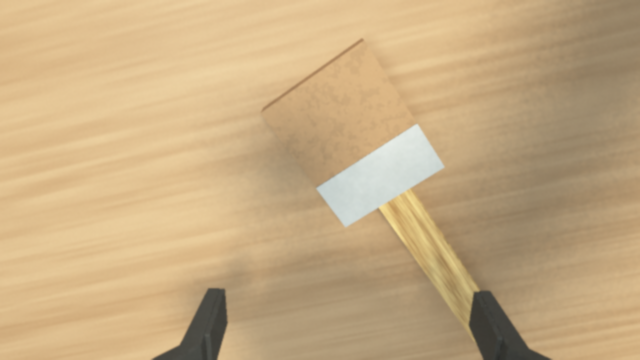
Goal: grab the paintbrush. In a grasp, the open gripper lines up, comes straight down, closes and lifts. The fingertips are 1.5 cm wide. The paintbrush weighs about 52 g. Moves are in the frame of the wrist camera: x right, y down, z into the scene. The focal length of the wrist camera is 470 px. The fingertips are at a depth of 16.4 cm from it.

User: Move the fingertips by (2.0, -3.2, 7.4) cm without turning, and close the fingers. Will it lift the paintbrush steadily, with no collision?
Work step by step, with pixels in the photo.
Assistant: Open fingertips: (295, 203) and (462, 204)
Their height above the table: 0.8 cm
Way in: clear.
The fingers overlap it by 0.5 cm from their tips.
Width at the pads: 5.5 cm
Once gripped, the pads press on it about 15° from head-on.
Weight: about 52 g
Center of mass: (393, 194), 1.0 cm horizontally from the middle of where it's gripped
The pads can hold that.
Answer: Yes.

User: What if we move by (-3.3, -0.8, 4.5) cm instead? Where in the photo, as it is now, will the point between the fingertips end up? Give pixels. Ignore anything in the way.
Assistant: (269, 262)

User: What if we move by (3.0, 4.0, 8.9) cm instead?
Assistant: (394, 336)
